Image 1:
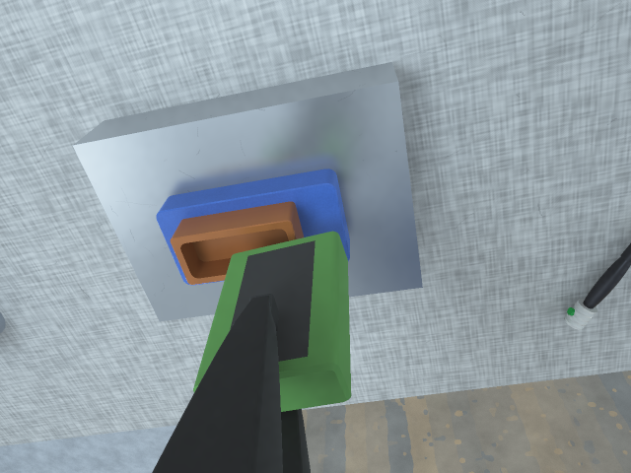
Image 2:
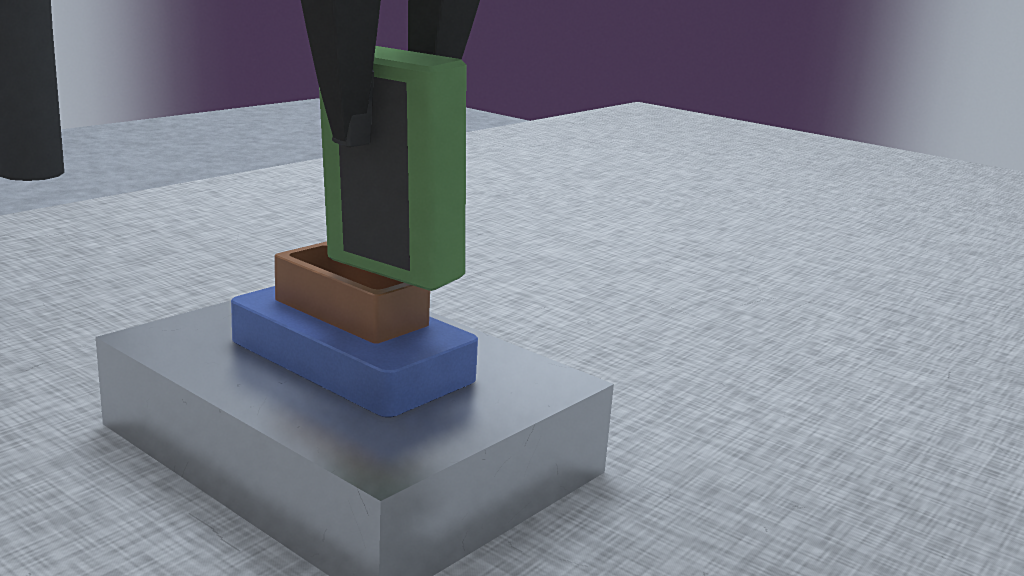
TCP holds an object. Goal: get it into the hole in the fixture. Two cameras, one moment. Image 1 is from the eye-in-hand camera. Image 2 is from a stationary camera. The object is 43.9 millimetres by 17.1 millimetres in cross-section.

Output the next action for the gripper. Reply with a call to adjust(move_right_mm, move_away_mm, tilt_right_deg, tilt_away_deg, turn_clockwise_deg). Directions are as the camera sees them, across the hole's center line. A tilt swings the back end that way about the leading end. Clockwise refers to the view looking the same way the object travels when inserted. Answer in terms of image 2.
adjust(-13.9, 17.4, 3, 2, 5)
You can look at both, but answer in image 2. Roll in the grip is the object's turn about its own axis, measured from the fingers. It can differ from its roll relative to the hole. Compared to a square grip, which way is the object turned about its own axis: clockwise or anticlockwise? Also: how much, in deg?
anticlockwise, 5.2°
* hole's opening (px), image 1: (237, 254)
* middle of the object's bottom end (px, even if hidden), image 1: (289, 257)
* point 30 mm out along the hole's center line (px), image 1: (221, 301)
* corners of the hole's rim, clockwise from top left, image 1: (178, 244), (285, 227), (295, 264), (193, 279)
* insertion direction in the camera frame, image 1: [0.06, -0.54, 0.84]
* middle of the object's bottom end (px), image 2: (395, 268)
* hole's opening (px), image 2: (351, 266)
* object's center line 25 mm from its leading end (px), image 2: (393, 190)
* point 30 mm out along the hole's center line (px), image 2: (351, 175)
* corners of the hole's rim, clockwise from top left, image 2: (285, 254), (327, 244), (419, 278), (377, 290)
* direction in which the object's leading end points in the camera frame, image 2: [-0.02, 0.92, 0.39]
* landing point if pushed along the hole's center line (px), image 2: (395, 285)
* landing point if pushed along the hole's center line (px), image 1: (290, 249)
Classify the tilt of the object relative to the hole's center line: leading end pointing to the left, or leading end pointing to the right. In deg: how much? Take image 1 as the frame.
left, 1.7°
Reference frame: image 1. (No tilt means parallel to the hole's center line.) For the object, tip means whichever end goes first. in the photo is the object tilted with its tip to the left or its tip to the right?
left
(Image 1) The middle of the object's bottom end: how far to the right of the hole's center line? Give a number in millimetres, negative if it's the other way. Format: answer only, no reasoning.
20.5
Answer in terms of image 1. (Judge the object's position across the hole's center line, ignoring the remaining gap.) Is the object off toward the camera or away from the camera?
toward the camera
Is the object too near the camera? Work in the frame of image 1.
Yes
